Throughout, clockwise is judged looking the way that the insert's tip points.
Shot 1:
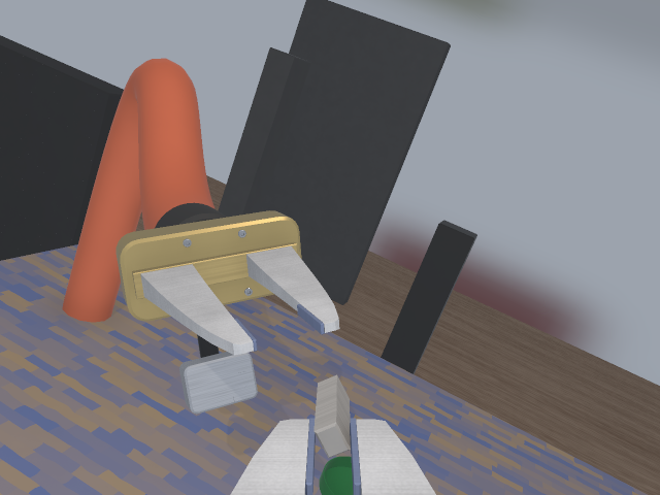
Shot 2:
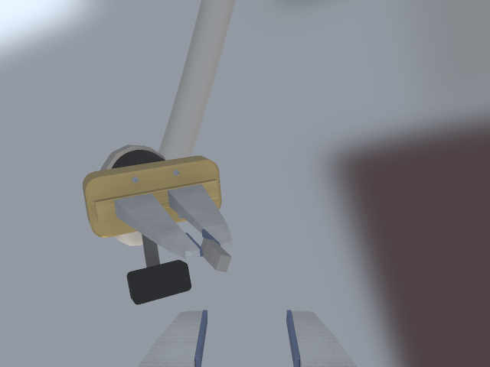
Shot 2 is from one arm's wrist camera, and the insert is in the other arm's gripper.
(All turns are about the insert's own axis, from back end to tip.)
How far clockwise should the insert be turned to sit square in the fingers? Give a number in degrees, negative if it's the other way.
+25
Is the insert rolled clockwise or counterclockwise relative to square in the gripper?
Counterclockwise
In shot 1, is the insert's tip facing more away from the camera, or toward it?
Away
